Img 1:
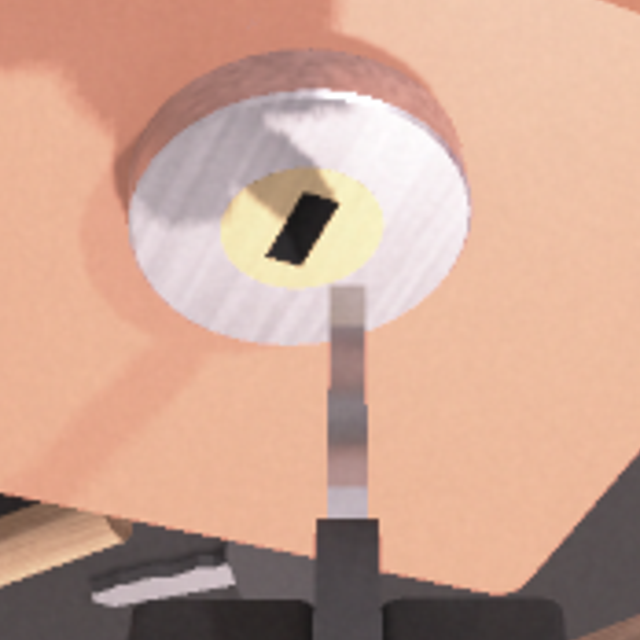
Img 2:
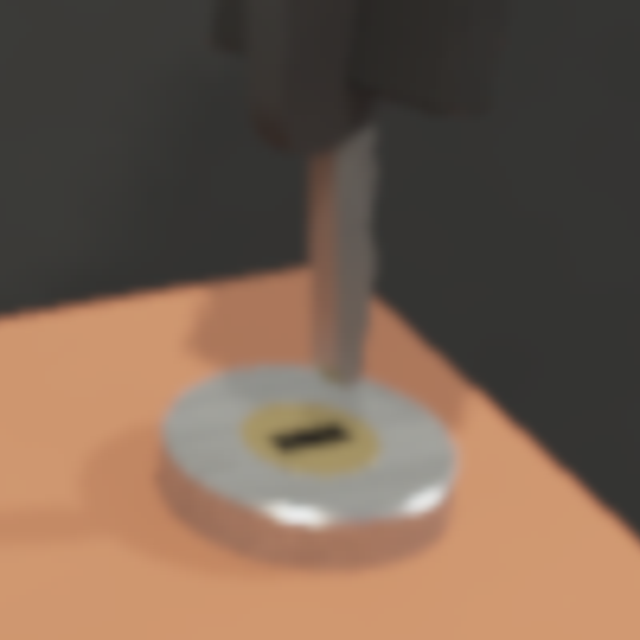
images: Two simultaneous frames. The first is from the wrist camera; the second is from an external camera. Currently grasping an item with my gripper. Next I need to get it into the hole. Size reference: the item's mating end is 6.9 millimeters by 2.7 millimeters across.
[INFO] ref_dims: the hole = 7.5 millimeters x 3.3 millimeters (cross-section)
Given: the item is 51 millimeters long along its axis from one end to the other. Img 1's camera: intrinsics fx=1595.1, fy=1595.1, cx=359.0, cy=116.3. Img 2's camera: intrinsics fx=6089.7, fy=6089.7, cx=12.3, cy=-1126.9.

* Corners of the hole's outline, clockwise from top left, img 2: [265, 436], [336, 423], [354, 440], [283, 454]
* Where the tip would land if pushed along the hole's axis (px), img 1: [338, 229]

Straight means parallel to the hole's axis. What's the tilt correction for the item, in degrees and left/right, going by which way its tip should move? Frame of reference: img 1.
5.6° left
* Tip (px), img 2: [343, 380]
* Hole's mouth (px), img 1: [302, 229]

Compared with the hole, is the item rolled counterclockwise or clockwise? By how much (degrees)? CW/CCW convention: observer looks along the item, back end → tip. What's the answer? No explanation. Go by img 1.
Counterclockwise, 25.7°

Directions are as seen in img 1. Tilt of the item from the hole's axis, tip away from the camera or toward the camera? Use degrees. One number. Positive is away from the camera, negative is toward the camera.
-2.1

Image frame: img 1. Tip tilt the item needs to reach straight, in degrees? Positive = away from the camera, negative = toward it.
+2.1°
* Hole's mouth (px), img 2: [310, 438]
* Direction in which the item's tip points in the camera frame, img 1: [-0.01, -0.66, 0.75]
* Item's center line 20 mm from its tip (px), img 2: [345, 177]
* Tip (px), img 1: [347, 294]
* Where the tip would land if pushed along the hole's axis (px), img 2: [334, 451]

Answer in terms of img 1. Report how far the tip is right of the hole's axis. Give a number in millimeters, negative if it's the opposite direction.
3

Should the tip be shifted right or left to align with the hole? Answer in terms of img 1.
Left
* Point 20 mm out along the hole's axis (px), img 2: [334, 240]
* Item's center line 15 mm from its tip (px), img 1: [347, 458]

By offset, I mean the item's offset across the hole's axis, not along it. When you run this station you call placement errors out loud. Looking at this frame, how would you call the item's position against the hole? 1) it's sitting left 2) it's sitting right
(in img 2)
2

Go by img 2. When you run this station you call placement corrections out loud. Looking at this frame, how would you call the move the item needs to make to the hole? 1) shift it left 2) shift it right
1
